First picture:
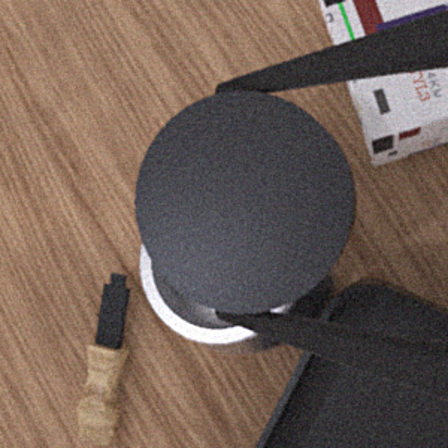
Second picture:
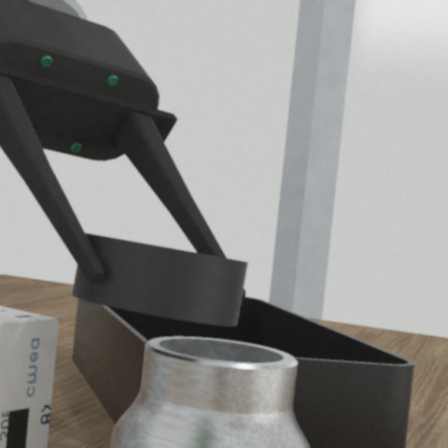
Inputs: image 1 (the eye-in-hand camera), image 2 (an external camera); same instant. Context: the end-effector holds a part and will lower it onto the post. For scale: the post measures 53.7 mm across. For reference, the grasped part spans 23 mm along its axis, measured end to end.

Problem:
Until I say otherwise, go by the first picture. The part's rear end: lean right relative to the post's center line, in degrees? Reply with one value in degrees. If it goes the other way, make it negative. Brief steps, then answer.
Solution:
Leading end at [256, 201]
20 mm back along its center line: [241, 202]
If it were straight, that would be at [241, 195]
The difference has a component of 0.1 px left
At about 3.63 px/mm, that's 0.1 / 3.63 = 0.0 mm
Its rear end leans asin(0.0 / 20) = 0° that way
Final answer: 0
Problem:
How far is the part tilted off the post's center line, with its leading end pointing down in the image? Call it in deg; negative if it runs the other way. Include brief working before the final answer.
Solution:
Leading end at [256, 201]
20 mm back along its center line: [241, 202]
If it were straight, that would be at [241, 195]
The difference has a component of 7.3 px down in the image
At about 3.72 px/mm, that's 7.3 / 3.72 = 2.0 mm
Its rear end leans asin(2.0 / 20) = 6° that way, so its leading end points up in the image
Final answer: -6
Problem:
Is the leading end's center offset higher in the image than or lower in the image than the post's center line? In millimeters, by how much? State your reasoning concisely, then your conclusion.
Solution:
Leading end at [256, 201], post at [214, 262]
Gap along the axis ≈ 11.4 mm
Pushed straight on, it lands at [264, 204]
Its miss has a component of 58.2 px up in the image
Scale that way ≈ 3.13 px/mm
Offset = 58.2 / 3.13 = 18.6 mm
Final answer: 18.6 mm higher
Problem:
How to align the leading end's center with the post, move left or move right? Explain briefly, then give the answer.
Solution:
Leading end at [256, 201], post at [214, 262]
Gap along the axis ≈ 11.4 mm
Pushed straight on, it lands at [264, 204]
Its miss has a component of 50.8 px right
Scale that way ≈ 3.04 px/mm
Offset = 50.8 / 3.04 = 16.7 mm
Final answer: Left
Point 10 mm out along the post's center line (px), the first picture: [204, 263]
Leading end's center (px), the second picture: [153, 310]
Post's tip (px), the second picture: [220, 350]
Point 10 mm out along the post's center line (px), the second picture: [223, 321]
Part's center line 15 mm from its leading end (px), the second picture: [161, 268]
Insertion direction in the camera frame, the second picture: [-0.10, 0.99, 0.04]
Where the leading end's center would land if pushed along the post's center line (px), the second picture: [150, 341]
